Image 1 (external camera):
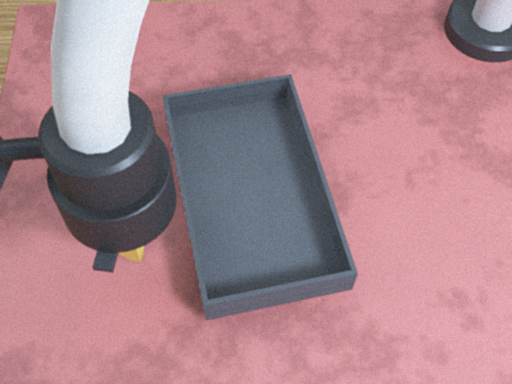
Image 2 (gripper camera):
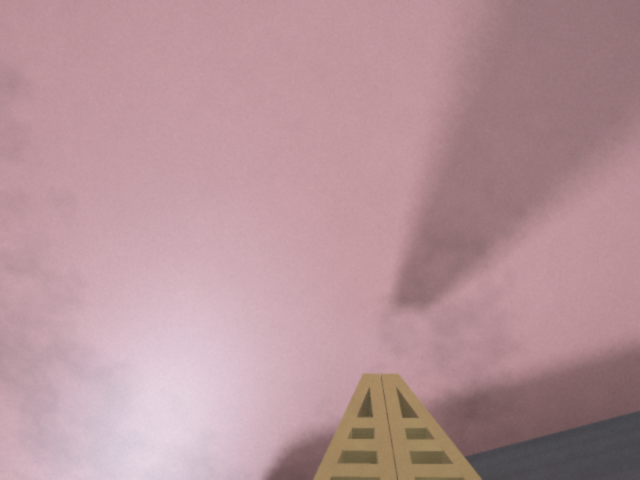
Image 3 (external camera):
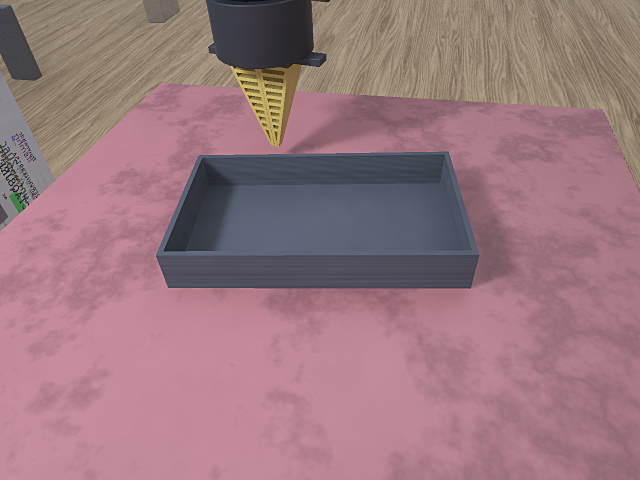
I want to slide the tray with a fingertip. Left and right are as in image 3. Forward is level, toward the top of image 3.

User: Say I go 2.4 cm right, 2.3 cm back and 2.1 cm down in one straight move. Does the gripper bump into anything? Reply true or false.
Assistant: true
